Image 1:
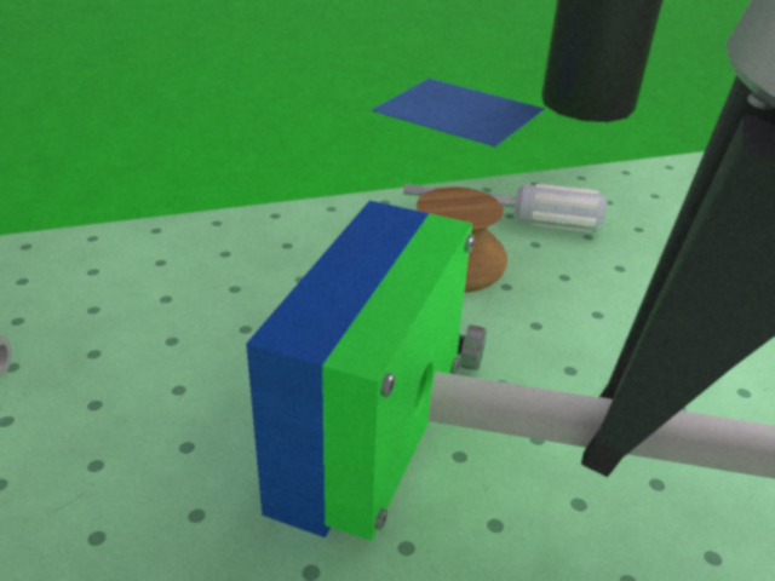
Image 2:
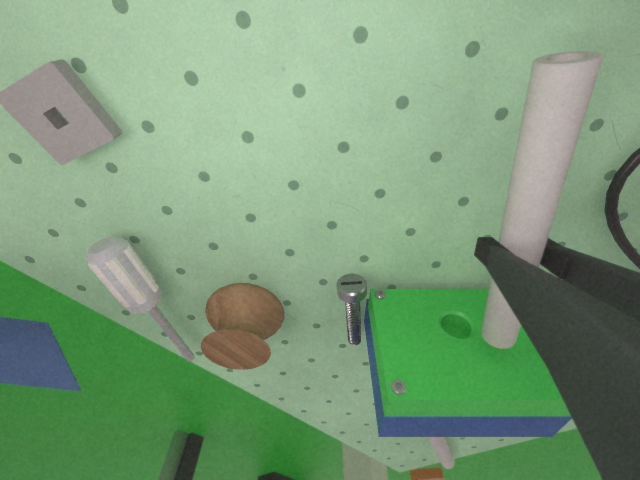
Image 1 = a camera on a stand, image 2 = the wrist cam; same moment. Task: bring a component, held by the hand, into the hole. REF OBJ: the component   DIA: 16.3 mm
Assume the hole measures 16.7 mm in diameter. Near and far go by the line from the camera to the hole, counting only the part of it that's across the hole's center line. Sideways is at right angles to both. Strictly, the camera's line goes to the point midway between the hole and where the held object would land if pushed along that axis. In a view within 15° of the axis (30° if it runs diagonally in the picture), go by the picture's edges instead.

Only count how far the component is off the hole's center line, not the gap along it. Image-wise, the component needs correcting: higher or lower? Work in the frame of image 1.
Higher

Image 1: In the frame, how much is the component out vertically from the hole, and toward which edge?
2 mm, toward the bottom edge

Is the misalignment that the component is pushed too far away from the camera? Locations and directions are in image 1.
No

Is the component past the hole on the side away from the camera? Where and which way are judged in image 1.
No

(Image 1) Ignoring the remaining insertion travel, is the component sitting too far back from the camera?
No.

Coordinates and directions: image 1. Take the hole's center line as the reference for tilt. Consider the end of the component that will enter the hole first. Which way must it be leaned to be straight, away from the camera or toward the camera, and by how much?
Away from the camera, 8°

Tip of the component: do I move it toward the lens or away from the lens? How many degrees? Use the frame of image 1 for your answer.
Away from the lens, 8°

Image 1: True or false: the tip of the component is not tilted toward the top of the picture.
True

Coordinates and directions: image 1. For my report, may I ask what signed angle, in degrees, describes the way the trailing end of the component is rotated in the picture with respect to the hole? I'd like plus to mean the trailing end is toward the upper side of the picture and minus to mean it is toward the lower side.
+7°

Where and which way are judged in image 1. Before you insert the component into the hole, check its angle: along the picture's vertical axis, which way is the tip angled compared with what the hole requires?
Down
